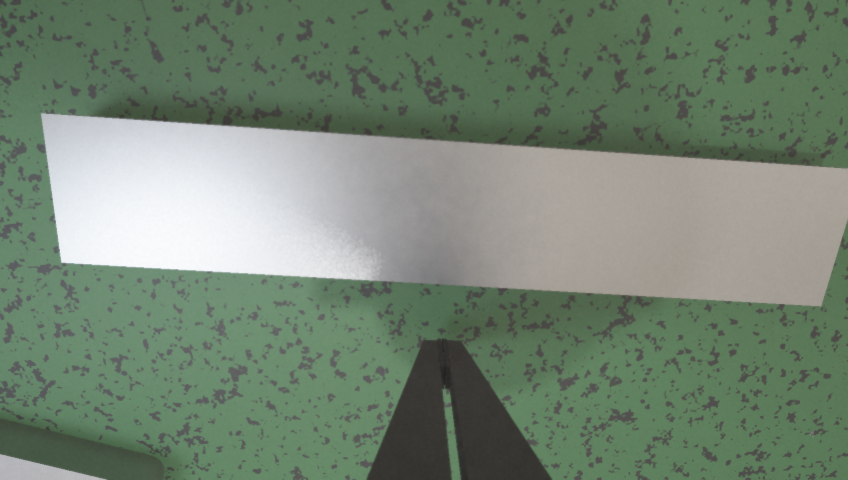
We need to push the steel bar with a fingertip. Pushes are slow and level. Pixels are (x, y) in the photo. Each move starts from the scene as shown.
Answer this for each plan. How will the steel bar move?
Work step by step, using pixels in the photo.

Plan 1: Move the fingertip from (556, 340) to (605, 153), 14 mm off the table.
Center of mass: (455, 210)
Looking along the push, its line passes 41 mm right of the center of mass.
Pushing on the right turns it counterclockwise.
Answer: It slides, and turns counterclockwise by about 20° (seen from above).

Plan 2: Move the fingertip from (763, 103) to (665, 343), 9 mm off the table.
Center of mass: (455, 210)
Looking along the push, its line passes 83 mm left of the center of mass.
Pushing on the left turns it clockwise.
Answer: It slides, and turns clockwise by about 25° (seen from above).
